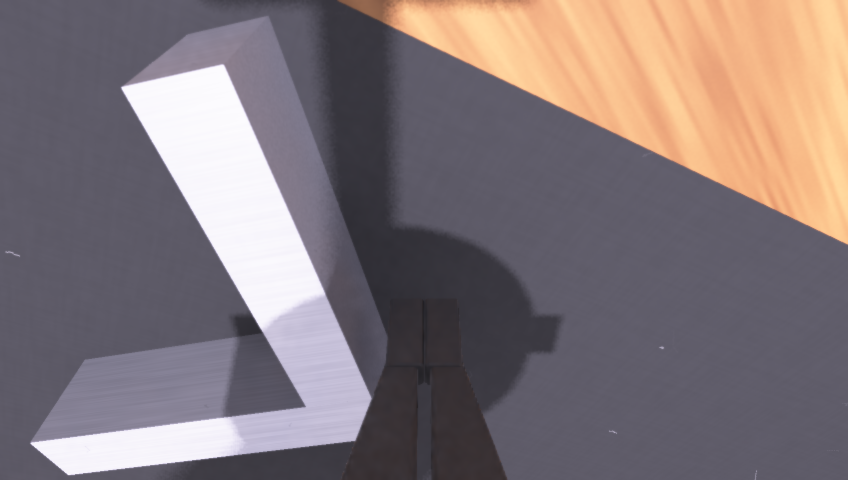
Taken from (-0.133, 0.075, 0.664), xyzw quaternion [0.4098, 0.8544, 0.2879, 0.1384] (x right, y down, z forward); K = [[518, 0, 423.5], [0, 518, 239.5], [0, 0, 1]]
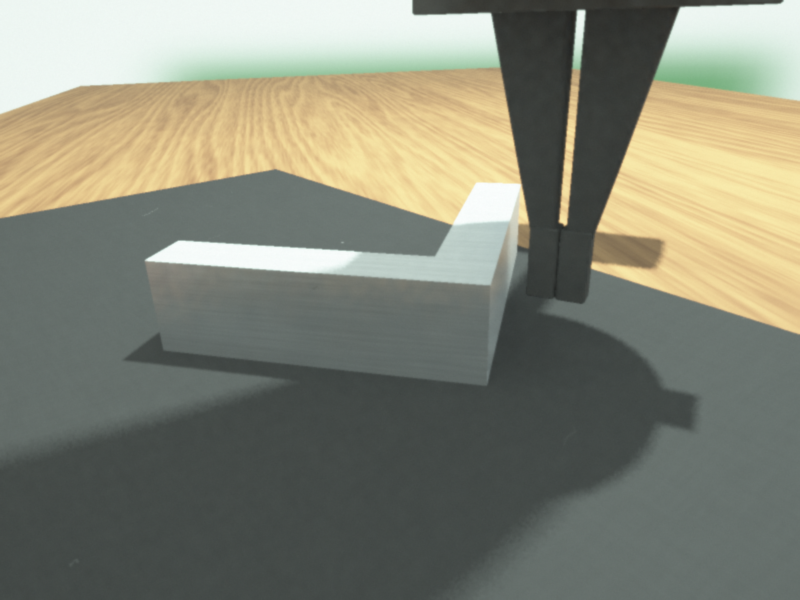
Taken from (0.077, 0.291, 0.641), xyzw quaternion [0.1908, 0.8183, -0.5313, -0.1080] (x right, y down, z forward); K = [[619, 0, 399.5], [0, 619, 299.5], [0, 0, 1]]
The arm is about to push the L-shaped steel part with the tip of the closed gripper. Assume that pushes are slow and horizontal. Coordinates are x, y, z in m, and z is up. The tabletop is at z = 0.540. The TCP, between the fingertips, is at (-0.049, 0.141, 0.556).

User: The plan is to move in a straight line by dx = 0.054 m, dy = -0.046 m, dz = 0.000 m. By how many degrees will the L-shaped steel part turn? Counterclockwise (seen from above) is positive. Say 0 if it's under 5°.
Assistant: 0
